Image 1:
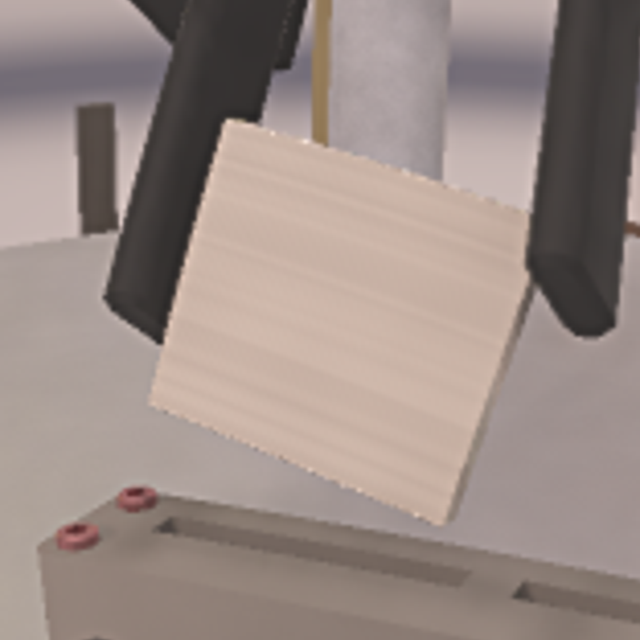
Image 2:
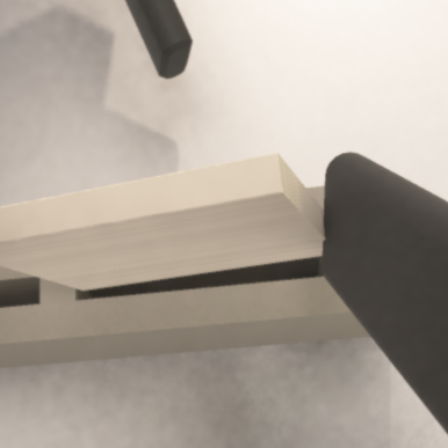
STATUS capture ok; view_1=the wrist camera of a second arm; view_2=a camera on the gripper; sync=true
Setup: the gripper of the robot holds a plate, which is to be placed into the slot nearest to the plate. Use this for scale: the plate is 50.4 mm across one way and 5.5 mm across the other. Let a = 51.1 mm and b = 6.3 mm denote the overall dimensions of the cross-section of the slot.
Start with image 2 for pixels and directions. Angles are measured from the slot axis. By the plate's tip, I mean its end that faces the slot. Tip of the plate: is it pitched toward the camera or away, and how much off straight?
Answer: Away, 7°

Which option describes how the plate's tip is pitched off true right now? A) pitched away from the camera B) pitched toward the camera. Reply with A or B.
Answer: A

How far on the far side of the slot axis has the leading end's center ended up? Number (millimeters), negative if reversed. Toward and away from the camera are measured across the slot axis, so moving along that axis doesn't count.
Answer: -2.2

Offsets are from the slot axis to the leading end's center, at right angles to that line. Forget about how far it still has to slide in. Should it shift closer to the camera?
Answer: No

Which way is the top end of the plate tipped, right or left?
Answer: It's tipped left.

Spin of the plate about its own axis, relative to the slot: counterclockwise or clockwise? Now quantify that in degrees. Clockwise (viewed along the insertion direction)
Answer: 1 deg clockwise

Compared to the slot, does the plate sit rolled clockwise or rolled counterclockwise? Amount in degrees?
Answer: 1 deg clockwise

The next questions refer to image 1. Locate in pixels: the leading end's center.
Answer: (295, 459)

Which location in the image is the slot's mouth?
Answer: (305, 549)

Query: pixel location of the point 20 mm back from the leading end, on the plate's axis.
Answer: (334, 331)

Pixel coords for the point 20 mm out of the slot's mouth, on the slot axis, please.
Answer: (303, 421)

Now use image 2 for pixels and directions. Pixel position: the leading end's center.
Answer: (201, 258)

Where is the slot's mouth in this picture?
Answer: (196, 274)

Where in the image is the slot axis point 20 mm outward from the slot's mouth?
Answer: (185, 238)

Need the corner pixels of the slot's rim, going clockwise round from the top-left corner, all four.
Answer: (75, 272), (320, 247), (325, 276), (75, 300)

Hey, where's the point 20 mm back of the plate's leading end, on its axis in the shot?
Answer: (164, 238)

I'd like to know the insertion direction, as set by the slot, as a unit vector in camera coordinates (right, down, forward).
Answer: [0.18, 0.42, 0.89]

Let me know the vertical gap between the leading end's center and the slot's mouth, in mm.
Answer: 13.4

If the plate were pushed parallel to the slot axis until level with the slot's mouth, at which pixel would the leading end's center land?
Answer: (208, 281)

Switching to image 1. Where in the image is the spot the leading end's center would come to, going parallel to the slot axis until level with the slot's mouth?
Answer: (297, 542)
